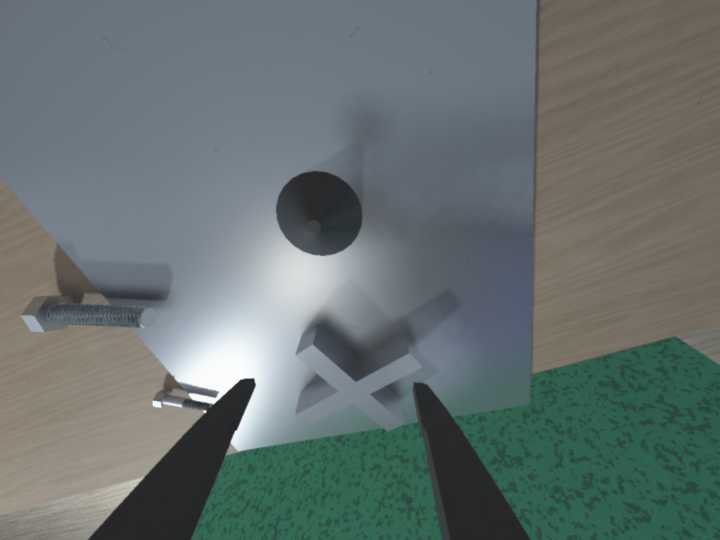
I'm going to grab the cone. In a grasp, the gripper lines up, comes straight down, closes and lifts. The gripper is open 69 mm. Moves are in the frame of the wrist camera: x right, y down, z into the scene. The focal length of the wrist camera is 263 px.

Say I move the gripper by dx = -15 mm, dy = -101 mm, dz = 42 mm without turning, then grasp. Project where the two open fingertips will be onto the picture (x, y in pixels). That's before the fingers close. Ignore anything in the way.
(257, 181) and (373, 185)

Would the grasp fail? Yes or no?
Yes

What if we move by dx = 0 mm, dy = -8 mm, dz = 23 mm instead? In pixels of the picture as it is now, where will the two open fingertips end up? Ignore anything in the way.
(273, 346) and (403, 350)

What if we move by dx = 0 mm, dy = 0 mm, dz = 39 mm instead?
(281, 353) and (399, 356)

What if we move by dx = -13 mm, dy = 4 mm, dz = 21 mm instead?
(246, 371) and (378, 375)

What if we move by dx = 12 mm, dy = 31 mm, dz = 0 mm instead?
(283, 452) and (440, 457)
